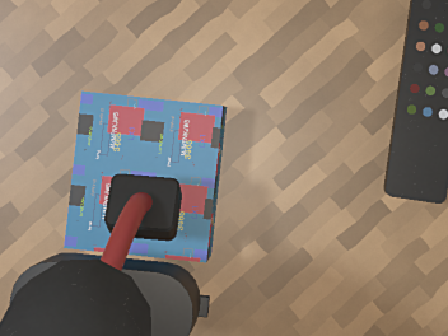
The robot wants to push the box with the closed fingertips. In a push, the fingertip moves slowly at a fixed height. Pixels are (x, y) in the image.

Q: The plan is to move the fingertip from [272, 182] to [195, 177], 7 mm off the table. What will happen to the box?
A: It slides along with almost no turn.
